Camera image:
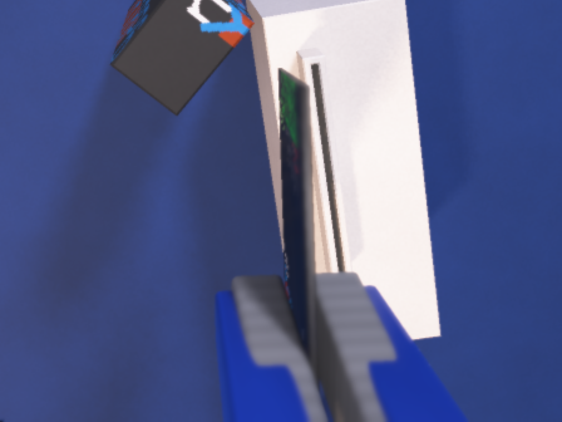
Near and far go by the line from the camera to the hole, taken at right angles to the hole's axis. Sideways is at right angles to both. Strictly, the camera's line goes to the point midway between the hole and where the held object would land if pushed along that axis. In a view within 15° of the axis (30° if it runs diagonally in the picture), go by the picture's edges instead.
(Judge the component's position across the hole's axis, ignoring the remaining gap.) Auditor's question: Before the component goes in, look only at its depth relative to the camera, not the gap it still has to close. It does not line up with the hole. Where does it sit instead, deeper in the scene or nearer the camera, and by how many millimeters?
Nearer the camera, 8.7 mm
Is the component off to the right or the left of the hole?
It's off to the left.
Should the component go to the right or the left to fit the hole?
It should go to the right.
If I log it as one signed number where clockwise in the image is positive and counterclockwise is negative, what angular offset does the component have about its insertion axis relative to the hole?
7°
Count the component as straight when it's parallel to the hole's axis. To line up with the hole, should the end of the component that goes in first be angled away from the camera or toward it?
toward
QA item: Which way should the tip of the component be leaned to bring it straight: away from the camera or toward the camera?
The tip should be leaned 14° toward the camera.
